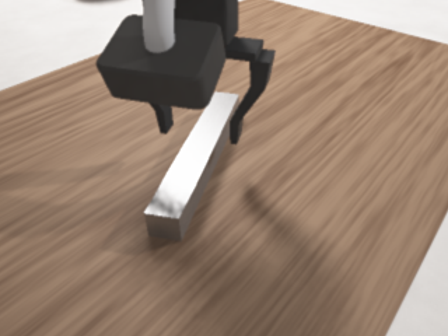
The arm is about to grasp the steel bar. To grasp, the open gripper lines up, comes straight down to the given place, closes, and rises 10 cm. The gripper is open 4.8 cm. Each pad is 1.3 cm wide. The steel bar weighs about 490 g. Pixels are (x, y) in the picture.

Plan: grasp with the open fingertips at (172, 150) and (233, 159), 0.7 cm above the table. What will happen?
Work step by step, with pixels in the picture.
Way in: clear.
The fingers overlap it by 1.3 cm from their tips.
Width at the pads: 2.1 cm
Once gripped, the pads press on it head-on.
Weight: about 490 g
Center of mass: (201, 152), 0.1 cm horizontally from the middle of where it's gripped
The pads can hold that.
Answer: It's held firmly, and lifts cleanly.
